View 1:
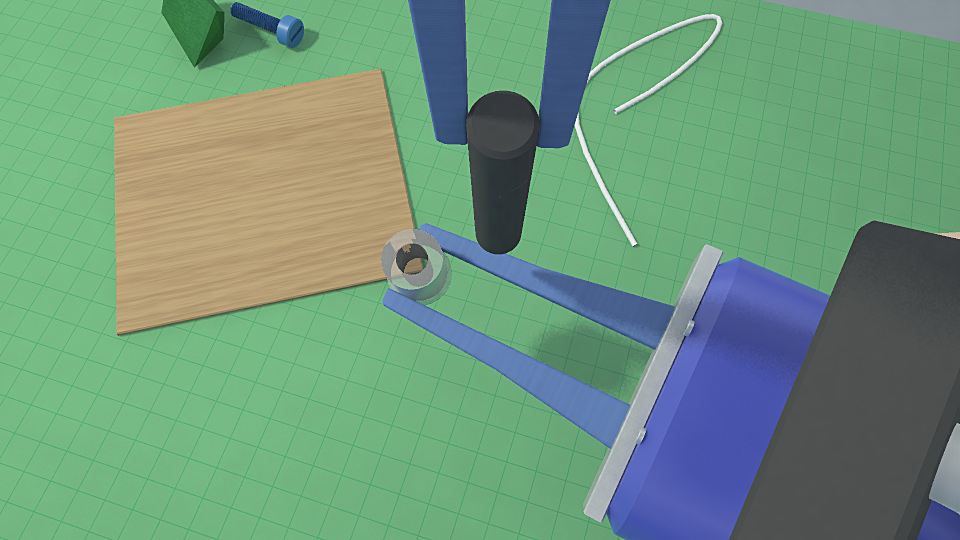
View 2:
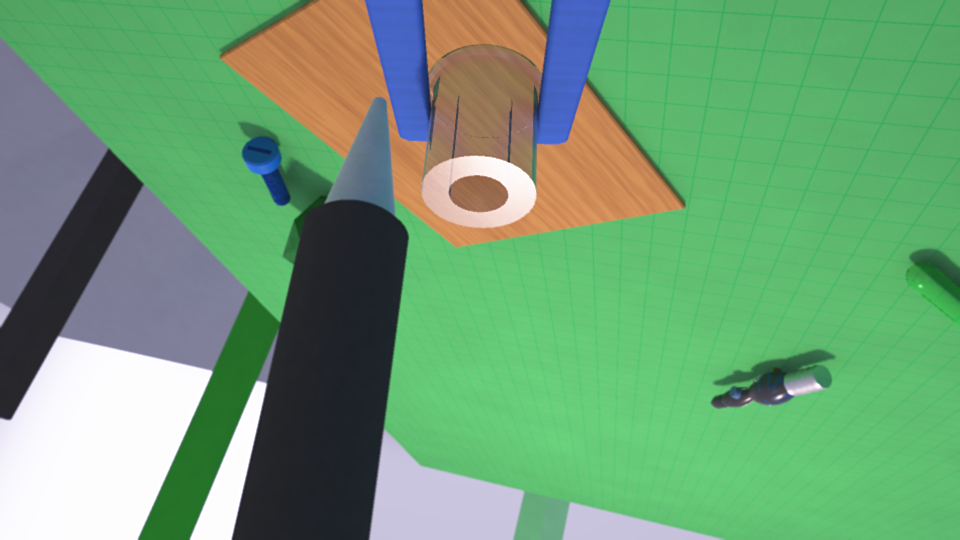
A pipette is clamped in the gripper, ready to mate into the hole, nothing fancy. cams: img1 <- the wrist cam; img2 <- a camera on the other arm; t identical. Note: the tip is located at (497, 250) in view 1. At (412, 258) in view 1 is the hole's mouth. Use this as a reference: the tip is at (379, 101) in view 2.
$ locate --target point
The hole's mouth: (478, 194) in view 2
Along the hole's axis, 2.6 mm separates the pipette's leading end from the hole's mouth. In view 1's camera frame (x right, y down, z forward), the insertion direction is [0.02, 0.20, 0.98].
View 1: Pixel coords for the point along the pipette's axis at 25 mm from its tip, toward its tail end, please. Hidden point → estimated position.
(498, 229)

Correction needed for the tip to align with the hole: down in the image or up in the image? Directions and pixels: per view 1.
down

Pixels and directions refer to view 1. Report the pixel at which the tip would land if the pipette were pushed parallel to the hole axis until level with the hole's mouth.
(497, 251)

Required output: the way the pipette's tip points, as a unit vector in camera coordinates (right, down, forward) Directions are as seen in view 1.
[0.02, 0.20, 0.98]

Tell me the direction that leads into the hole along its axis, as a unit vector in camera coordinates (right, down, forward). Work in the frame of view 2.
[0.05, -0.85, 0.53]

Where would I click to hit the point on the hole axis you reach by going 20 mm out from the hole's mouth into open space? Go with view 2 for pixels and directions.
(471, 299)

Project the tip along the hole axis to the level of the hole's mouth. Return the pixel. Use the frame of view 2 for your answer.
(382, 88)

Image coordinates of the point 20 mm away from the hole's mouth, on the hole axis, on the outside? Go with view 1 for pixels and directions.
(404, 243)

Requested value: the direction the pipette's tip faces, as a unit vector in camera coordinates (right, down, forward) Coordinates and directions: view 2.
[0.05, -0.85, 0.53]

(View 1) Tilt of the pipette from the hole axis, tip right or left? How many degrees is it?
0°

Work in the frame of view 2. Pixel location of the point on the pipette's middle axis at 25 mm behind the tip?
(352, 254)

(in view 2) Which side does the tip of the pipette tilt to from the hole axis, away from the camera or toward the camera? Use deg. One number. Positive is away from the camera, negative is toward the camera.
0
